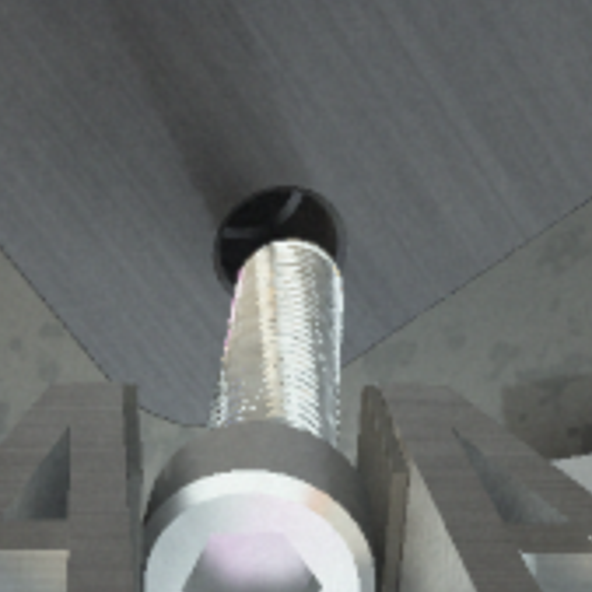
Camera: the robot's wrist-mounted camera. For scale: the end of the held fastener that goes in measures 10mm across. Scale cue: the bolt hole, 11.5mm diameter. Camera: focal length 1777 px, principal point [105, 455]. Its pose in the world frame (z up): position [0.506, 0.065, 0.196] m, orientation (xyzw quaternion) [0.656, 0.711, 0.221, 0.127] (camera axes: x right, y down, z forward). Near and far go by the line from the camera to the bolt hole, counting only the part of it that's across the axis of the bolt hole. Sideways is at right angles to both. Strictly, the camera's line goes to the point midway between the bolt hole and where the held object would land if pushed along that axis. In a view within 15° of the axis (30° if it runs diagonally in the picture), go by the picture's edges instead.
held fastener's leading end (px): [290, 288]
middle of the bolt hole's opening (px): [280, 250]
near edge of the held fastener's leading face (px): [269, 243]
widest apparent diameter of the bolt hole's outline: 122 px
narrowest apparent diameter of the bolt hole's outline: 109 px
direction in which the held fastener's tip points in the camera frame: [0.14, -0.40, 0.90]
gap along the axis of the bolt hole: 5.2 mm
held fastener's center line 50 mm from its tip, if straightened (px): [436, 578]
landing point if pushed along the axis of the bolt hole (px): [279, 267]
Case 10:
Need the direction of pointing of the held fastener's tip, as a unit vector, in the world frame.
[0.06, 0.25, -0.97]
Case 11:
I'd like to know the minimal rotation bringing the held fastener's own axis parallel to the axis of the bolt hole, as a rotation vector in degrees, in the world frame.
[-15, 3, 0]
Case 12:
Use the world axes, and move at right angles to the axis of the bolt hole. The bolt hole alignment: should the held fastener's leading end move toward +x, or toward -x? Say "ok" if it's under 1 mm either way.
-x
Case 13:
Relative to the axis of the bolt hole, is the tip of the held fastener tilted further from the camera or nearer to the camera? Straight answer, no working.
further
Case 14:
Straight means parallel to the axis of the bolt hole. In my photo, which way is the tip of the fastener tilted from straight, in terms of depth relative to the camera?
Away from the camera
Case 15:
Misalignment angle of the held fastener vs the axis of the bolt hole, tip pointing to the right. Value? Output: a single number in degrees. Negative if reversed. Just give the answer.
10
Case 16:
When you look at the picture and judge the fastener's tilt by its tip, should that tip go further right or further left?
The tip should go further left.
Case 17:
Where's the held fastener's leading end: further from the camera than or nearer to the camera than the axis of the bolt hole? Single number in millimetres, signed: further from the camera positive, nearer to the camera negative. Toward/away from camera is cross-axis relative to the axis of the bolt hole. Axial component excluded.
1.5
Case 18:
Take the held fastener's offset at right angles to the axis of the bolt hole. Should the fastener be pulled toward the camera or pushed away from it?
pulled
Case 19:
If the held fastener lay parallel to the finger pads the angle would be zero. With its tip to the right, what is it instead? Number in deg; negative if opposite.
8
